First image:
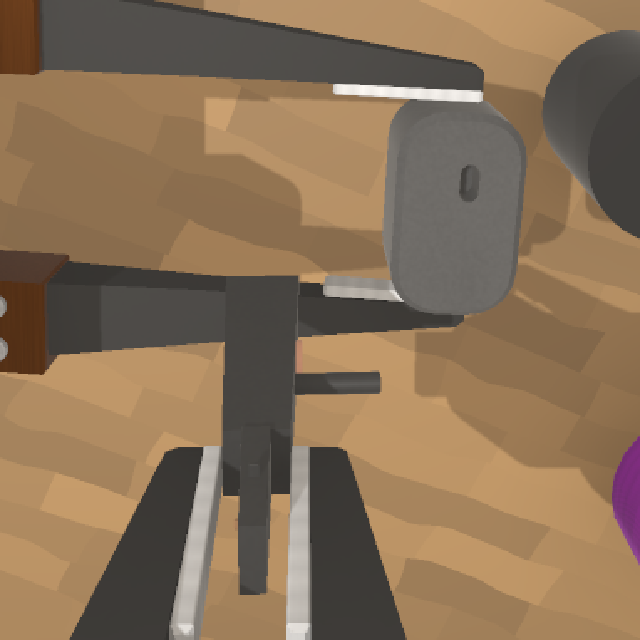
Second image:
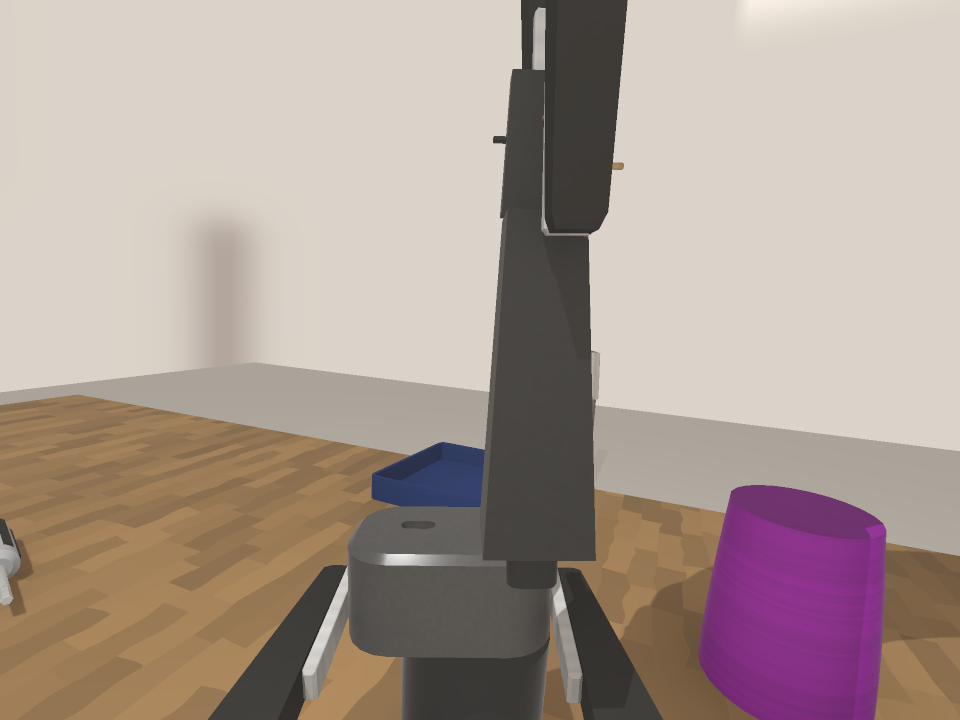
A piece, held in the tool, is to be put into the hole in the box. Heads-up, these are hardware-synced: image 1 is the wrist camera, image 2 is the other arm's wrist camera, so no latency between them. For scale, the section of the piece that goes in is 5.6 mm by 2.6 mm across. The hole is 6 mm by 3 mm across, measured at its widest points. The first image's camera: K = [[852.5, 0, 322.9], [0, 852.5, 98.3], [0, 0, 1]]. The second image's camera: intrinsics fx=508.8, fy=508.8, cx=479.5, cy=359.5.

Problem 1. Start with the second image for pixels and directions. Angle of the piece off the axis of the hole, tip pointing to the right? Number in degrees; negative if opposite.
-1
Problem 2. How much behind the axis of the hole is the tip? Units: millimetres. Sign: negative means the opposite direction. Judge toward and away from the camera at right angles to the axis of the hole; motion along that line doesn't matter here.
-31.6
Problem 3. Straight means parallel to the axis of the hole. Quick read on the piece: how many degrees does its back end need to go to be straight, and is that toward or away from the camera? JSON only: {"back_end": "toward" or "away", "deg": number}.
{"back_end": "toward", "deg": 2}
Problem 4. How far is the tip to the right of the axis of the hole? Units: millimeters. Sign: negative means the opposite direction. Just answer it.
15.0
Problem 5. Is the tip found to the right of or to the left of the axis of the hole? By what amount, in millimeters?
15.0 mm right
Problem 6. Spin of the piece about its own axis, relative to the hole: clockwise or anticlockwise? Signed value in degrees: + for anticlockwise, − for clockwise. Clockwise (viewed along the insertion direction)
2
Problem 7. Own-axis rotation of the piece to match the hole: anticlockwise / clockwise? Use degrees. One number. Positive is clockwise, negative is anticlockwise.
2
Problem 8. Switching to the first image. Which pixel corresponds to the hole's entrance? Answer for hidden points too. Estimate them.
[469, 183]
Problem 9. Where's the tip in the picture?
[263, 296]
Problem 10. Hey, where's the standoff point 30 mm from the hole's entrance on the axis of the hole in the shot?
[516, 258]
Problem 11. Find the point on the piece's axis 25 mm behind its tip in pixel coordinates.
[259, 388]
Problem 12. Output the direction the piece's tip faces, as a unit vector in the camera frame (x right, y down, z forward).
[-0.05, -0.22, 0.98]
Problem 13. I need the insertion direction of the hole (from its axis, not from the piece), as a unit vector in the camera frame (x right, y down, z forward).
[-0.02, -0.20, 0.98]
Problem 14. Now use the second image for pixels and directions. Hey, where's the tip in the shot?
[531, 582]
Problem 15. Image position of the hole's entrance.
[418, 524]
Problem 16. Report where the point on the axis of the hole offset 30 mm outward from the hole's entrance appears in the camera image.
[417, 350]
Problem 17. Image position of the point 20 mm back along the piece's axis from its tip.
[536, 400]
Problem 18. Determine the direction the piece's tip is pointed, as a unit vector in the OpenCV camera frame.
[-0.02, 1.00, 0.09]
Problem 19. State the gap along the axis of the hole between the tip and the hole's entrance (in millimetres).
7.9
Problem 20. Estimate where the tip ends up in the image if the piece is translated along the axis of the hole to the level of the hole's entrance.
[529, 649]
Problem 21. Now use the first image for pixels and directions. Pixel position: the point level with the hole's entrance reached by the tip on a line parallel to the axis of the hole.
[265, 275]
